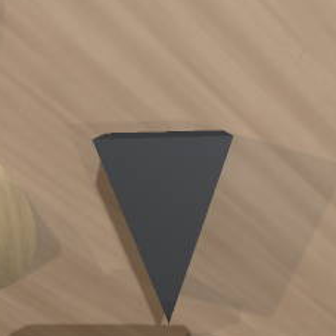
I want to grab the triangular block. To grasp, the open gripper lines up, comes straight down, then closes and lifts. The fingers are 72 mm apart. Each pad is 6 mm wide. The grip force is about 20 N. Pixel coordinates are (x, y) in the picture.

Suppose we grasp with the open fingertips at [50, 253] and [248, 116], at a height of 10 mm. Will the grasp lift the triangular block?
Yes
